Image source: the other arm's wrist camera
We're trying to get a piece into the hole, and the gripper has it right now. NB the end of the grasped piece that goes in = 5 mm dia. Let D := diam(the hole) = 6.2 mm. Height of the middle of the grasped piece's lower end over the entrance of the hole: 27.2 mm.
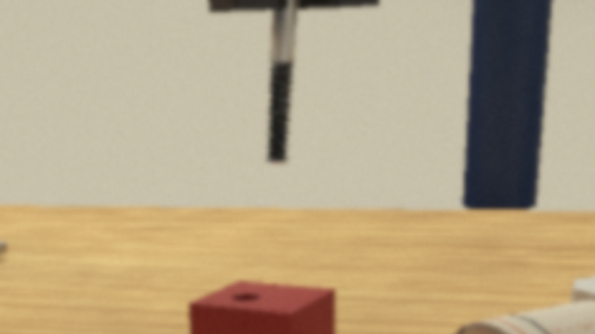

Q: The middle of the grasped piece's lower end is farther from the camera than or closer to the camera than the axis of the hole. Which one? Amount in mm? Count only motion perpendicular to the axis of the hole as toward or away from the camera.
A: Unclear from this view: probably between 3 mm closer and 7 mm farther. A closer look or another angle would help.
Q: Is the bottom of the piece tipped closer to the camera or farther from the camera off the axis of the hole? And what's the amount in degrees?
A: 7° closer
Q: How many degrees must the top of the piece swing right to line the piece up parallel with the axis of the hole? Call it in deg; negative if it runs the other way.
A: -4
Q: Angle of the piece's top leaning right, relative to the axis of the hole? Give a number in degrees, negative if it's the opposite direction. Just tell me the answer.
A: 4
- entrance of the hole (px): x=245, y=297
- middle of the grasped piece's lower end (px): x=276, y=162
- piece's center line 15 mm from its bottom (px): x=281, y=82
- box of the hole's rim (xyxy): [231, 293, 260, 300]
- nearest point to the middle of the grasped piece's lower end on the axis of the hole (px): x=242, y=162
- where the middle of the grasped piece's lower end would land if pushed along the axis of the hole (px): x=278, y=298
